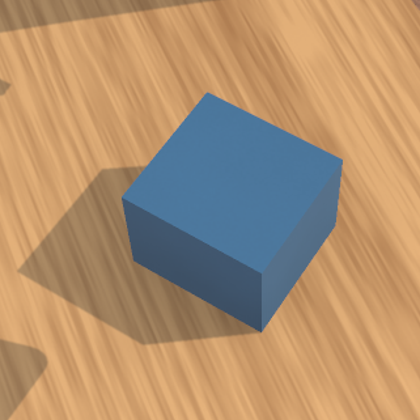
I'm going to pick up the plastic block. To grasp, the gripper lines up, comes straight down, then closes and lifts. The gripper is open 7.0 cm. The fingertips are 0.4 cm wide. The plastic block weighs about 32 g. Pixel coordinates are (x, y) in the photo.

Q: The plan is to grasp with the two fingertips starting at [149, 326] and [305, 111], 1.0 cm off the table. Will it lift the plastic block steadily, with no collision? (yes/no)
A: yes
